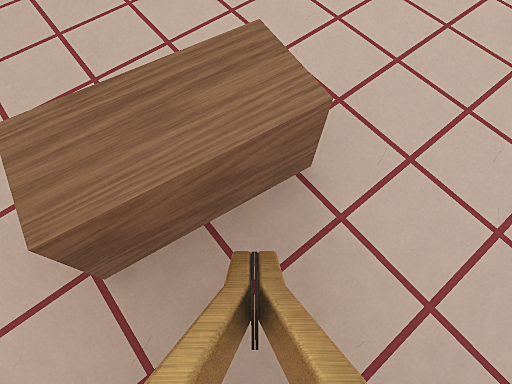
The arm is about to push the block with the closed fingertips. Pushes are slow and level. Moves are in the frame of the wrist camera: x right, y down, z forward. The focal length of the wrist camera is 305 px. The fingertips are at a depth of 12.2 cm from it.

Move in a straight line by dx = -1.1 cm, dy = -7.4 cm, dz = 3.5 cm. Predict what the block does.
It slides, and turns counterclockwise by about 35° (seen from above).
